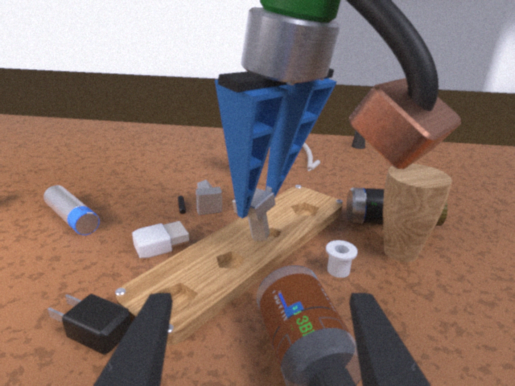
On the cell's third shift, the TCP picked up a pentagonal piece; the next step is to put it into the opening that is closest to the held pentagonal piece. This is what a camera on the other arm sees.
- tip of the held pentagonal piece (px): (260,236)
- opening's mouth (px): (271,231)
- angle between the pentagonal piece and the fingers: 19°
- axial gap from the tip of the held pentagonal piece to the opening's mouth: 3.0 mm
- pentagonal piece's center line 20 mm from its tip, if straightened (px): (261,214)
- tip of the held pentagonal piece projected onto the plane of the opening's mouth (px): (260,239)

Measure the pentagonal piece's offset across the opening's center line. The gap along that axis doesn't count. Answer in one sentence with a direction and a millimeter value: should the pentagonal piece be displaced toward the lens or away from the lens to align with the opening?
It should be displaced 11.6 mm away from the lens.

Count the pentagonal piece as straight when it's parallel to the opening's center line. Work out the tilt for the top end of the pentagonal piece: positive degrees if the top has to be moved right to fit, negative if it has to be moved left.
+10°
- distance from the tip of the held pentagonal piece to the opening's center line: 14.7 mm
